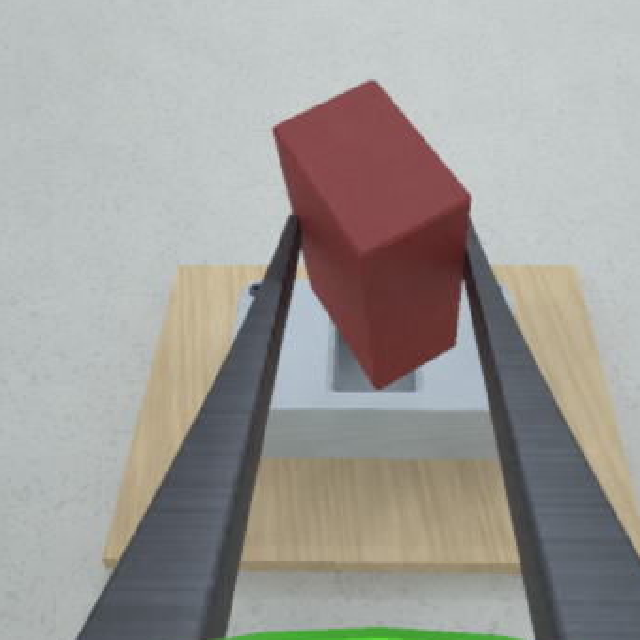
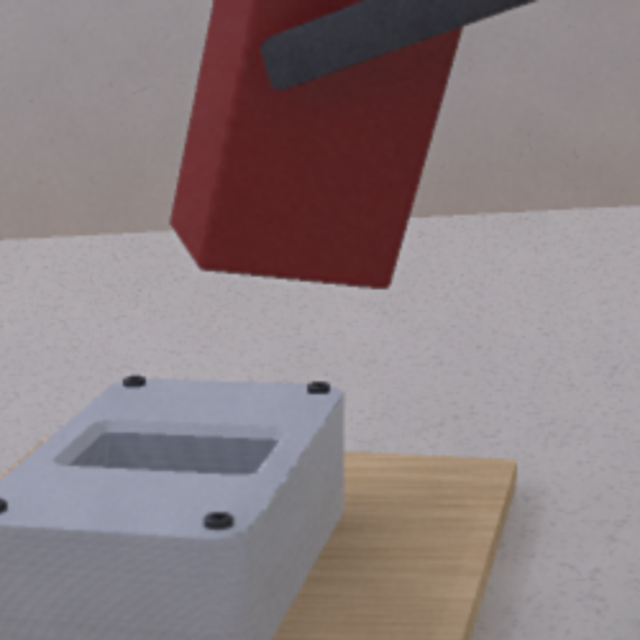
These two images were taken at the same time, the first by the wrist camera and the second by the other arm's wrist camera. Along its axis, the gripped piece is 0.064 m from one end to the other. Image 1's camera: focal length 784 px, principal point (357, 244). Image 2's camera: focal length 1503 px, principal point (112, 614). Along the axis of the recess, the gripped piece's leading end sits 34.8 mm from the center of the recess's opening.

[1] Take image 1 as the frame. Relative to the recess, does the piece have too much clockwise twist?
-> No.

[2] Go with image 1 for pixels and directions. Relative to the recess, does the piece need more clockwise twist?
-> Yes.

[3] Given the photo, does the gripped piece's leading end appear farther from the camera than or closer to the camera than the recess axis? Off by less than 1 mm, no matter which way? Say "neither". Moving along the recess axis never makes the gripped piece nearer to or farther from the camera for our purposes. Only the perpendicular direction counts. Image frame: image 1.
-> Closer

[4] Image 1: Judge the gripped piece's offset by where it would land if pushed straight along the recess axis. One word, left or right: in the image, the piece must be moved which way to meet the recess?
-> left

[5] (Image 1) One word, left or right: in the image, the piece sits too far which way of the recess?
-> right

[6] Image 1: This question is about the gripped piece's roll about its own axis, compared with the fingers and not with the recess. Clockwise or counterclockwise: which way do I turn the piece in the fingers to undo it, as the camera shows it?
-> clockwise

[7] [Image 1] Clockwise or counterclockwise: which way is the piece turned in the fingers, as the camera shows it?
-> counterclockwise

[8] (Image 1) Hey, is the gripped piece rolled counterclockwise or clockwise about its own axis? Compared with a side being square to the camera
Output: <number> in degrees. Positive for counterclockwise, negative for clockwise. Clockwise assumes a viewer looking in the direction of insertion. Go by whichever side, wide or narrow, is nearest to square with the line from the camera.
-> 27

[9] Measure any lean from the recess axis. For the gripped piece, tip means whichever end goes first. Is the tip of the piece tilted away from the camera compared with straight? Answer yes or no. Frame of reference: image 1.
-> yes

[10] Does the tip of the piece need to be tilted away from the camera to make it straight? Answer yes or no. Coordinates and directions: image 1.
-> no

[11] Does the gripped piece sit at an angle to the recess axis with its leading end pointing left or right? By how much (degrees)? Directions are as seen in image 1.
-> 2 deg right

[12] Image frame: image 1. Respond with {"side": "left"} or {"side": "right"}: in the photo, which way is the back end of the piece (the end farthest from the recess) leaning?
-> {"side": "left"}

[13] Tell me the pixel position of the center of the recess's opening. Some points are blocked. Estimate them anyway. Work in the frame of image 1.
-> (374, 340)

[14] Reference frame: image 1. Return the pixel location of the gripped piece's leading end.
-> (381, 314)

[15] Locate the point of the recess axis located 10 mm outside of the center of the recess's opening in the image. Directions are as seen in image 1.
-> (374, 318)

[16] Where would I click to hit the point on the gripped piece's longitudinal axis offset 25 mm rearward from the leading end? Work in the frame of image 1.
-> (376, 265)

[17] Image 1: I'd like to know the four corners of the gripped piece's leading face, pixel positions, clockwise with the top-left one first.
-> (311, 285), (384, 246), (454, 345), (377, 389)

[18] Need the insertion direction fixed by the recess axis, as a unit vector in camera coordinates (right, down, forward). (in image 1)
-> [0.02, 0.73, 0.69]

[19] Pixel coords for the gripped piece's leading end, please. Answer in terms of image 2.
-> (277, 257)

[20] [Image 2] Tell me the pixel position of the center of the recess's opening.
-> (172, 445)

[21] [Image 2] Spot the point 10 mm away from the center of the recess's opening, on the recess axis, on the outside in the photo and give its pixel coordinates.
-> (169, 394)

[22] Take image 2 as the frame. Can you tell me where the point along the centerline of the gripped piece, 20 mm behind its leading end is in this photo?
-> (304, 143)

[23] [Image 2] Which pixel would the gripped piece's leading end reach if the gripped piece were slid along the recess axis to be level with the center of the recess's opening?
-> (280, 447)

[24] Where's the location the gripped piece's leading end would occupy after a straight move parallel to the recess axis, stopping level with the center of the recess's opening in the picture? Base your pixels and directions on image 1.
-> (381, 395)
